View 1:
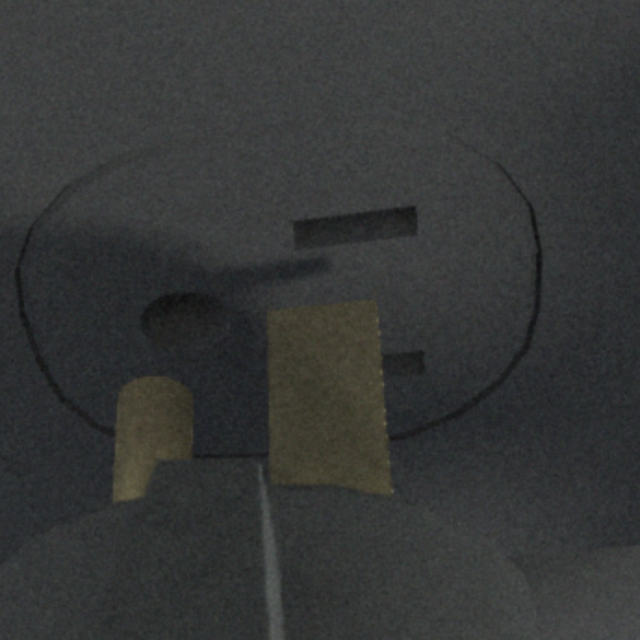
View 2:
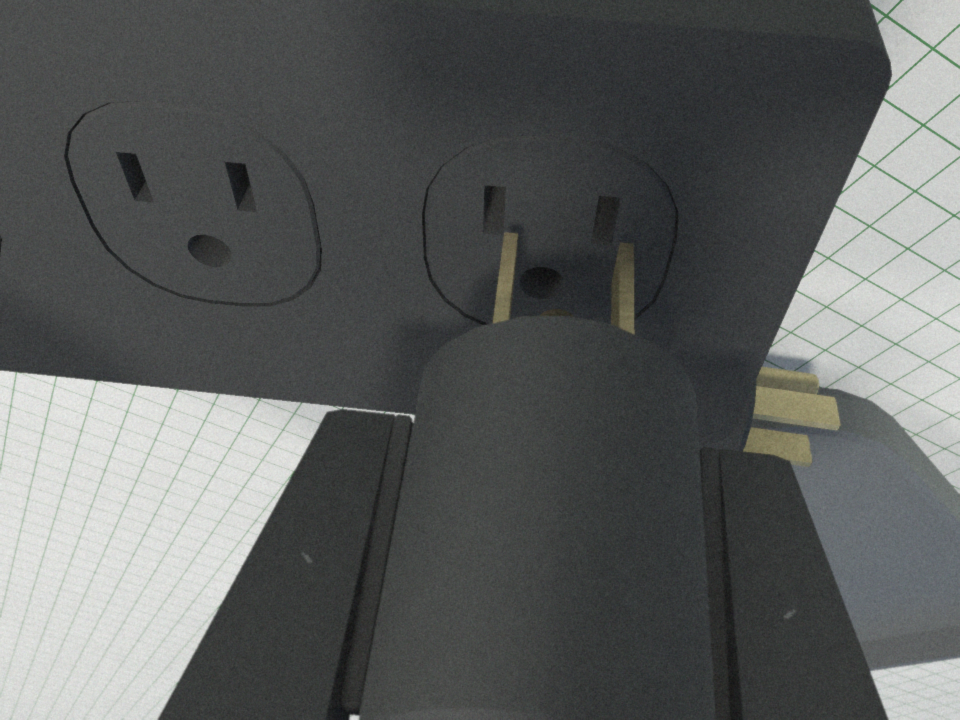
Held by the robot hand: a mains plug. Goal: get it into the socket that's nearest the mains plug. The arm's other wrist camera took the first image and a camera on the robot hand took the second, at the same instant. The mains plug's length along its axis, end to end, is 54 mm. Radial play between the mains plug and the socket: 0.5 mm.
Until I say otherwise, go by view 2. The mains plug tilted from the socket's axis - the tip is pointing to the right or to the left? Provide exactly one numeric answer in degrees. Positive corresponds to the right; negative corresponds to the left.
0
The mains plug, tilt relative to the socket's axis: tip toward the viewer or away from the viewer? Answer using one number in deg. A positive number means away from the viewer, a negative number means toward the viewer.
-1
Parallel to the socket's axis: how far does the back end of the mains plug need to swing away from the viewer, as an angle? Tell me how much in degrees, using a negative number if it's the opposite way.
-1
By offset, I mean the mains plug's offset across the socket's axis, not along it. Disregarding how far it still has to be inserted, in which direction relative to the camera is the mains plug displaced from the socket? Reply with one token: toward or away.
away
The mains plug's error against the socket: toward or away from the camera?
Away
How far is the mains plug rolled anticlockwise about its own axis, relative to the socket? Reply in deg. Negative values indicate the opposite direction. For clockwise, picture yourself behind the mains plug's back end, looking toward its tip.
0
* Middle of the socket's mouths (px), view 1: (278, 312)
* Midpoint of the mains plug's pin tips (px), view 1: (248, 385)
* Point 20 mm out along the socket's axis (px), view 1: (293, 583)
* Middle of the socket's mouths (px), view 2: (545, 248)
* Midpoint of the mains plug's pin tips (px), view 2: (561, 286)
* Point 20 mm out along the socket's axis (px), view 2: (533, 382)
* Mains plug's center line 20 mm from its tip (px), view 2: (552, 428)
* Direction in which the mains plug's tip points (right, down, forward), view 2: [0.11, -0.79, 0.61]
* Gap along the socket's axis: 4 mm
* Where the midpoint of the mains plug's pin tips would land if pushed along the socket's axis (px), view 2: (563, 264)
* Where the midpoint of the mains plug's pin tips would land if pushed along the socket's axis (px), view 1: (246, 340)
